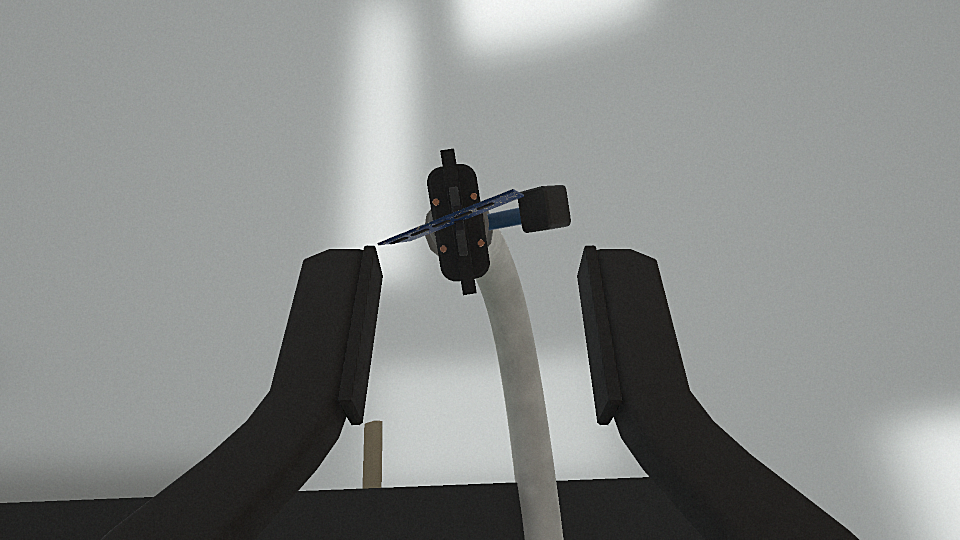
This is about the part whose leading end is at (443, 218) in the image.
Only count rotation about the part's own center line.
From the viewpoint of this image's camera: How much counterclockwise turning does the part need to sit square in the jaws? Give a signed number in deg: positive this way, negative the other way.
-12

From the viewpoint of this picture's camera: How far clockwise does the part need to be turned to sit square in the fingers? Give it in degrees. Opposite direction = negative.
12

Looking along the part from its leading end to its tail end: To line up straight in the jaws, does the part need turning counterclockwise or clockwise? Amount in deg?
clockwise, 12°
